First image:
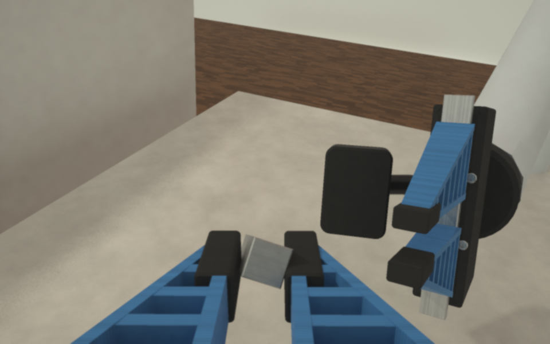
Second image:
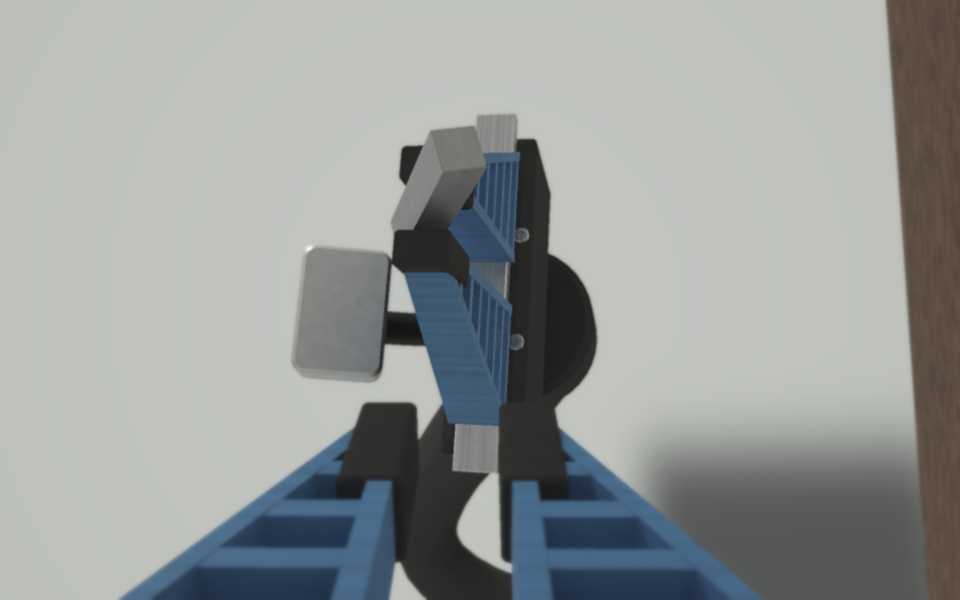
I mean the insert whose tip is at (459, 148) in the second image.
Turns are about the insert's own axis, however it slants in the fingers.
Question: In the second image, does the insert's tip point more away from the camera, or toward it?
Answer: toward

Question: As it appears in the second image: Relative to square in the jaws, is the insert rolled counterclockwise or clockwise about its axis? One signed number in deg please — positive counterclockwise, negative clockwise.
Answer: 18
